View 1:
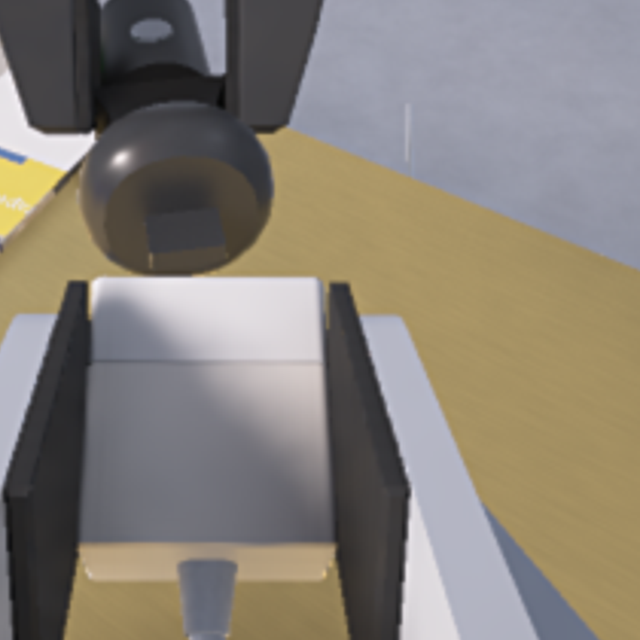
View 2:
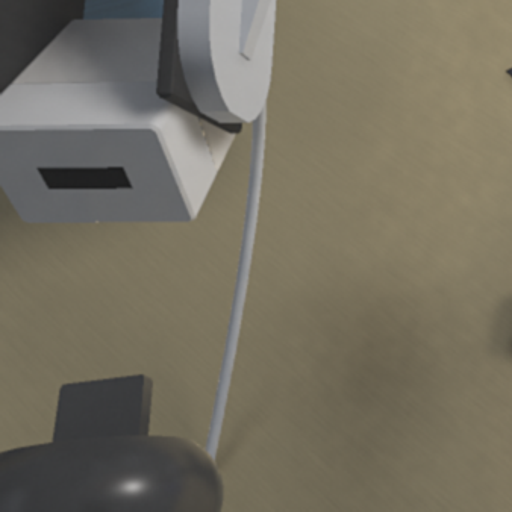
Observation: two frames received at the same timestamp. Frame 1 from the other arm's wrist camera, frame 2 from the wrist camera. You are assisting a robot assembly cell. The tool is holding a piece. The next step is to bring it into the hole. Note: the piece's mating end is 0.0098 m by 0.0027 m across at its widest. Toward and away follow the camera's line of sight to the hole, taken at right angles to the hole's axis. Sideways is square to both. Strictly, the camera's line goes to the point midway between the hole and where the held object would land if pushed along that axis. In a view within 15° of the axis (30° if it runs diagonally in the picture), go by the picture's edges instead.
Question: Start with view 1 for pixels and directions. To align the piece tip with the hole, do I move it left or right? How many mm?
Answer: 2 mm right

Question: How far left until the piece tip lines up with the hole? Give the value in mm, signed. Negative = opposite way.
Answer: -2

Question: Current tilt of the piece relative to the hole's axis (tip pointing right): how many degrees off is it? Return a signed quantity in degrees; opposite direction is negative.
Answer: +7.6

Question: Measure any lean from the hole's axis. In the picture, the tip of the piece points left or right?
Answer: right

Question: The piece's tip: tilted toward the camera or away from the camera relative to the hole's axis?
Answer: Toward

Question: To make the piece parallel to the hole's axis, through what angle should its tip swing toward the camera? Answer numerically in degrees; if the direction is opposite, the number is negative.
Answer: -23.4

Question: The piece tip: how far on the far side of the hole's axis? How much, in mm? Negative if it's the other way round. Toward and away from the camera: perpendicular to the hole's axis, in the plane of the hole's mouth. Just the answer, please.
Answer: +19

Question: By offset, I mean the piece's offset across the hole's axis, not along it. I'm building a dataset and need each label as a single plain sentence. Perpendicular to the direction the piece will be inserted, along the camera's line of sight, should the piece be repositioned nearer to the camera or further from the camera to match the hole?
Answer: It should be repositioned nearer to the camera.
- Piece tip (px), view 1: [188, 257]
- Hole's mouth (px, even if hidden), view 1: [208, 308]
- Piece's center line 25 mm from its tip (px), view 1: [168, 148]
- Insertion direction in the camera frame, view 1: [0.00, 0.85, -0.53]
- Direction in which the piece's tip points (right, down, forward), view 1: [0.14, 0.56, -0.81]
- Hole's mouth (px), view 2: [85, 178]
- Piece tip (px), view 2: [107, 380]
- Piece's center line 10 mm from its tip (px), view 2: [97, 470]
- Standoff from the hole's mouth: 16 mm
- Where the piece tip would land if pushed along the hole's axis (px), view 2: [156, 281]
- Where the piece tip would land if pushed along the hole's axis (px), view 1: [186, 373]
